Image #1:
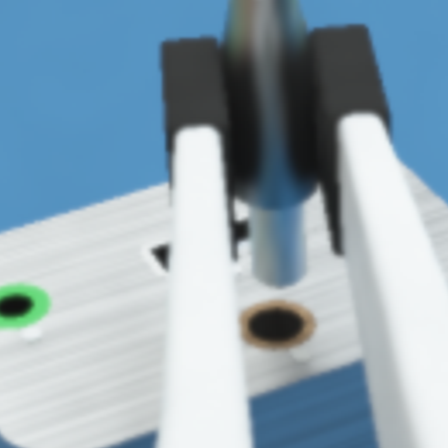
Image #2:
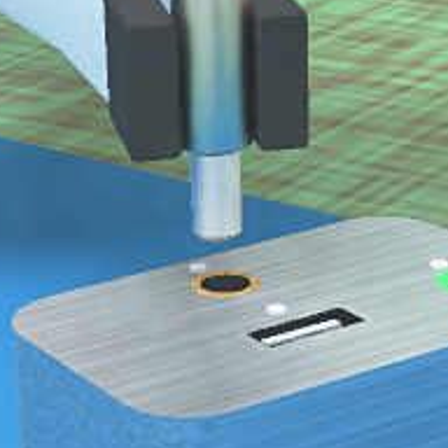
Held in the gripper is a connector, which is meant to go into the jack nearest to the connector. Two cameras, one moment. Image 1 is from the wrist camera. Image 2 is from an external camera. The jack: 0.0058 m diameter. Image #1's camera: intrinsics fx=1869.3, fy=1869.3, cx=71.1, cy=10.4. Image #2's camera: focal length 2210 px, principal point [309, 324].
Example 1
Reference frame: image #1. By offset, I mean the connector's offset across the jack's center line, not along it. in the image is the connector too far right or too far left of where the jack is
too far right
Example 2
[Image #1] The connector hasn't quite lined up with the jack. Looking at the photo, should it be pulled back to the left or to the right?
It should be pulled back to the left.
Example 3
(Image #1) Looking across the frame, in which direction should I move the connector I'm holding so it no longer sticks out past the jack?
To the left.
